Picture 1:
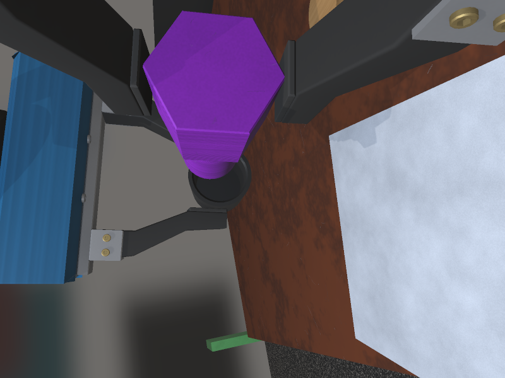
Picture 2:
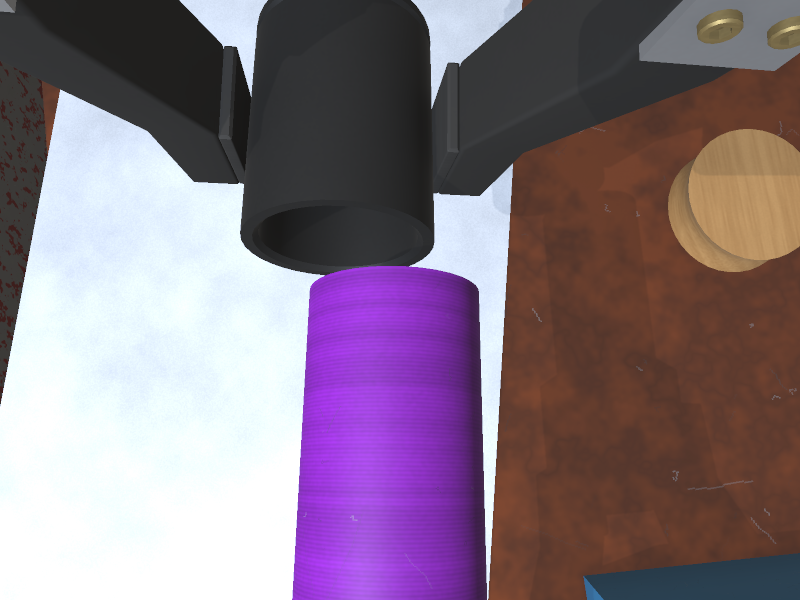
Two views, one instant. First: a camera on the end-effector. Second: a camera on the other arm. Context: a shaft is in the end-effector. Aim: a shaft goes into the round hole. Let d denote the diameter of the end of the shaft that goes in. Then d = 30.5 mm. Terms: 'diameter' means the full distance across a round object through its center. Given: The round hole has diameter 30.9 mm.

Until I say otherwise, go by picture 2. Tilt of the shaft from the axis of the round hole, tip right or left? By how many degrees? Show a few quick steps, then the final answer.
Tip at (394,294)
30 mm back along its center line: (391,465)
If it were straight, that would be at (394,465)
The difference has a component of 2.5 px left
At about 5.97 px/mm, that's 2.5 / 5.97 = 0.4 mm
Its rear end leans asin(0.4 / 30) = 1° that way, so its tip points right
=> right, 1 degree
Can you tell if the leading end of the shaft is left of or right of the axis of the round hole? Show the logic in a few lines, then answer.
Tip at (394,294), round hole at (338,243)
Gap along the axis ≈ 12.1 mm
Pushed straight in, it lands at (394,233)
Its miss has a component of 55.4 px right
Scale that way ≈ 5.22 px/mm
Offset = 55.4 / 5.22 = 10.6 mm
=> right
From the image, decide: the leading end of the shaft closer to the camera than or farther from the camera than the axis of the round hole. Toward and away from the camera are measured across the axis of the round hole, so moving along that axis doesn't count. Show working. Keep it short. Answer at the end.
Tip at (394,294), round hole at (338,243)
Gap along the axis ≈ 12.1 mm
Pushed straight in, it lands at (394,233)
Its miss has a component of 11.7 px closer to the camera
Scale that way ≈ 2.08 px/mm
Offset = 11.7 / 2.08 = 5.6 mm
=> closer
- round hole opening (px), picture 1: (220,174)
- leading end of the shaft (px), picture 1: (210,152)
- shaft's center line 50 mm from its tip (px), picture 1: (212,125)
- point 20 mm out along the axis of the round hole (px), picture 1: (221,167)
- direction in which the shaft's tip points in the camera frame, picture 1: [-0.13, 0.13, 0.98]
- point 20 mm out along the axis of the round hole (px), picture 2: (335,343)
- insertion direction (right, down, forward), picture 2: [0.00, -0.96, 0.29]
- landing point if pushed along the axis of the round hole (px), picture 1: (210,157)
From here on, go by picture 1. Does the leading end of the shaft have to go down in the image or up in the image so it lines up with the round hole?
down
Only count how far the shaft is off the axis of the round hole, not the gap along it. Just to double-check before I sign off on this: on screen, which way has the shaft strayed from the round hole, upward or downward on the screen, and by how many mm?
Upward, 10.5 mm
